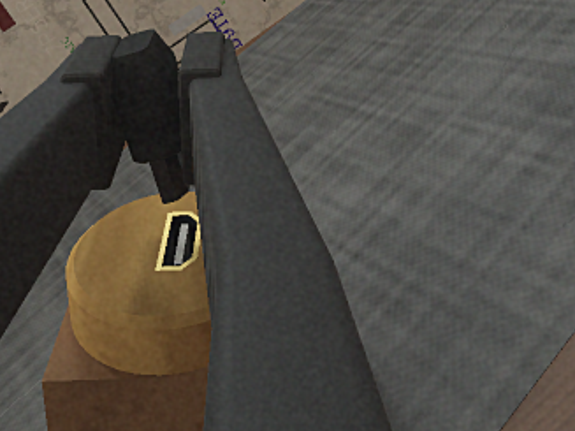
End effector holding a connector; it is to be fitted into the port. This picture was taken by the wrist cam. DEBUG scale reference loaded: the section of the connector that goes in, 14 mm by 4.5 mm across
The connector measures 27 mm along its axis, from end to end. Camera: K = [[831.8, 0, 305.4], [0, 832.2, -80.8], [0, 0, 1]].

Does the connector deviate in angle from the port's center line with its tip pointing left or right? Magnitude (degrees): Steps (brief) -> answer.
Tip at [179, 182]
20 mm back along its center line: [146, 81]
If it were straight, that would be at [173, 81]
The difference has a component of 26.7 px left
At about 5.8 px/mm, that's 26.7 / 5.8 = 4.6 mm
Its rear end leans asin(4.6 / 20) = 13° that way, so its tip points right
Answer: right, 13°

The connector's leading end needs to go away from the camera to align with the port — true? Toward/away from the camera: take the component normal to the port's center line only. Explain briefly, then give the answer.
Tip at [179, 182], port at [181, 239]
Gap along the axis ≈ 9.6 mm
Pushed straight in, it lands at [182, 228]
Its miss has a component of 11.2 px away from the camera
Scale that way ≈ 3.41 px/mm
Offset = 11.2 / 3.41 = 3.3 mm
Answer: no

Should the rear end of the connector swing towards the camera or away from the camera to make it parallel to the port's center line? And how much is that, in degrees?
towards, 8°

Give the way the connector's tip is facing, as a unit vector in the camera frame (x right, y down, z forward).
[0.26, 0.95, 0.18]

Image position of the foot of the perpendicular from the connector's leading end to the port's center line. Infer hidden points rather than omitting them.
[178, 193]
